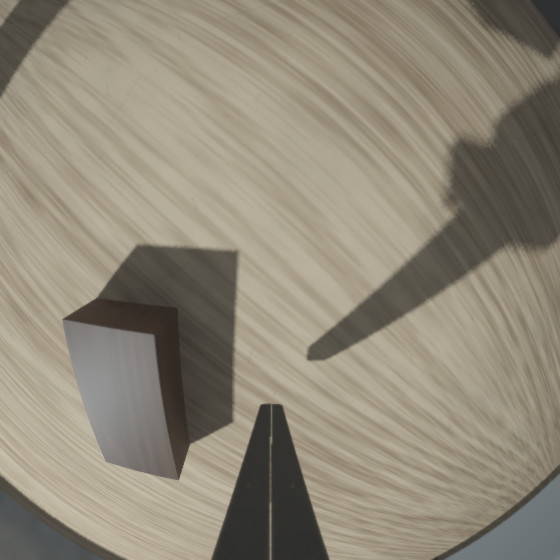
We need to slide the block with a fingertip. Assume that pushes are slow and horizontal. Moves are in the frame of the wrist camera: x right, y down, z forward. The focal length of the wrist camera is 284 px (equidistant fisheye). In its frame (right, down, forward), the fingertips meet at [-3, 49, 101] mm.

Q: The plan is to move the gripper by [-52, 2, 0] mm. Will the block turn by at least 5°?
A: No
